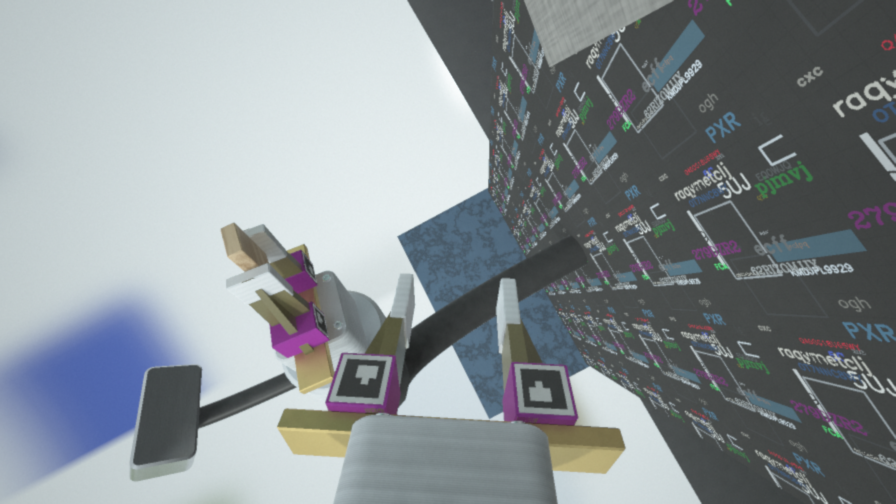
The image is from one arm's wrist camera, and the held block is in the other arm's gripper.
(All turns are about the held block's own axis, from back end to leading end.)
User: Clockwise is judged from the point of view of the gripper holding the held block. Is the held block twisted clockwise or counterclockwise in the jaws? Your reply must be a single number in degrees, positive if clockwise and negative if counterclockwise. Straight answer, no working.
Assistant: 8
